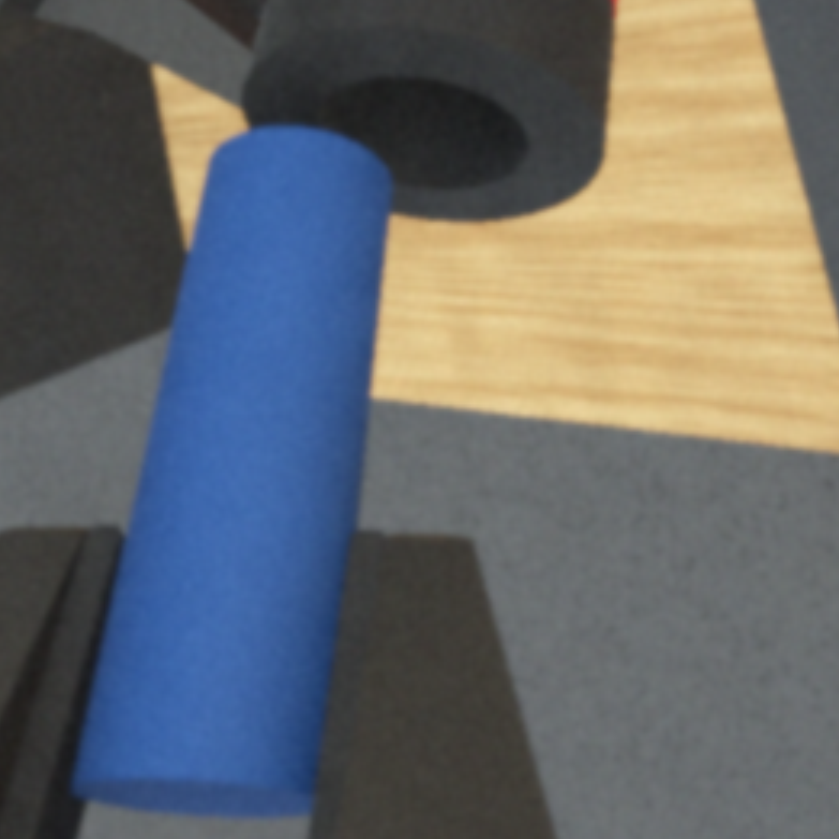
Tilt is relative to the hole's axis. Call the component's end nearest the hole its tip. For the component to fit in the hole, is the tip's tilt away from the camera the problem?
Yes
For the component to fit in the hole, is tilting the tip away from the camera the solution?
No
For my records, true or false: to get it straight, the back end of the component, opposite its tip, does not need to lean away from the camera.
False
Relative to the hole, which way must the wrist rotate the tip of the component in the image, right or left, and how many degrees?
Right, 4 degrees
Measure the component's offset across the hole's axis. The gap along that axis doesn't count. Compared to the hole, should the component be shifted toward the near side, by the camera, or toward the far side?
Toward the near side, 2 mm.
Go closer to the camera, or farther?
Closer.
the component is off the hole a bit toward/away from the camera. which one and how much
away, 2 mm
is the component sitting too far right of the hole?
no
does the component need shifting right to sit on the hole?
yes
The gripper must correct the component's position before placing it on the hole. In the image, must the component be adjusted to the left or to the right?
To the right
